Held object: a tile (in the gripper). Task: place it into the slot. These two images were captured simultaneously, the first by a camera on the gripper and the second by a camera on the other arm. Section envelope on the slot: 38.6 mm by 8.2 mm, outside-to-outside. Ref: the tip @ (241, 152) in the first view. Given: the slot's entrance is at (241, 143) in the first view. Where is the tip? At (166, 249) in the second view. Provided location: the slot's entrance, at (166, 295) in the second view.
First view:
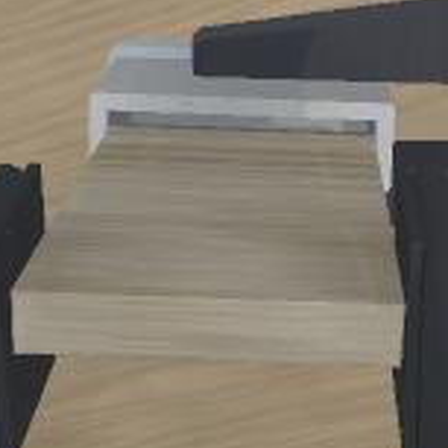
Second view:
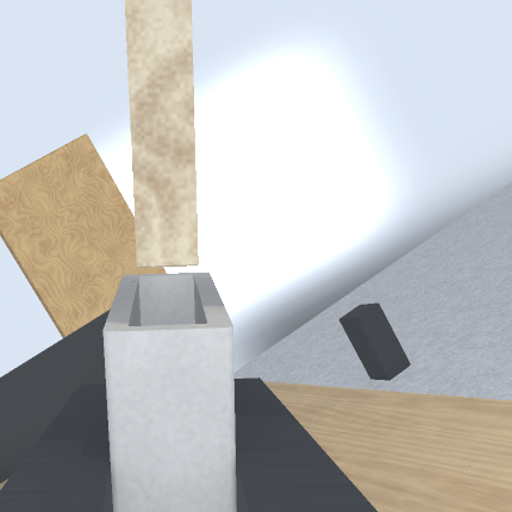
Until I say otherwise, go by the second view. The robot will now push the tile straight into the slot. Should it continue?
Yes. It's lined up and straight, so push it straight in.
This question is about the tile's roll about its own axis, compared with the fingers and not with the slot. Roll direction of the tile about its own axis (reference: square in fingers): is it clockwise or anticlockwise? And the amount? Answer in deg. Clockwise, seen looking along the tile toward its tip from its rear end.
2 degrees clockwise
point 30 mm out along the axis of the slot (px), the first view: (228, 207)
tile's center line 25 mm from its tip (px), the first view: (230, 208)
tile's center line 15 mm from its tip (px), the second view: (162, 123)
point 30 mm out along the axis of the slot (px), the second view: (157, 44)
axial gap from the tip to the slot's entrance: 5.9 mm
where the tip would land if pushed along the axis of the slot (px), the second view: (168, 296)
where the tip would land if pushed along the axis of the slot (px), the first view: (243, 141)
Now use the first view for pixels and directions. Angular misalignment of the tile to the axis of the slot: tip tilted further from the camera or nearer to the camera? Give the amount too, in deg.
0 degrees
